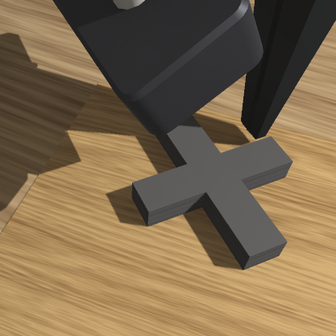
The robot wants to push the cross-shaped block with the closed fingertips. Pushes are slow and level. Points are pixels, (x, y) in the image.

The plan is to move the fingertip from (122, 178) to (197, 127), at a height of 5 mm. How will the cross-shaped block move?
It slides, and turns clockwise by about 25° (seen from above).

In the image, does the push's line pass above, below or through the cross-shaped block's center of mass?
Above it

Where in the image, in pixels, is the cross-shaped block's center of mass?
(211, 179)

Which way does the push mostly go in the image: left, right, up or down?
right
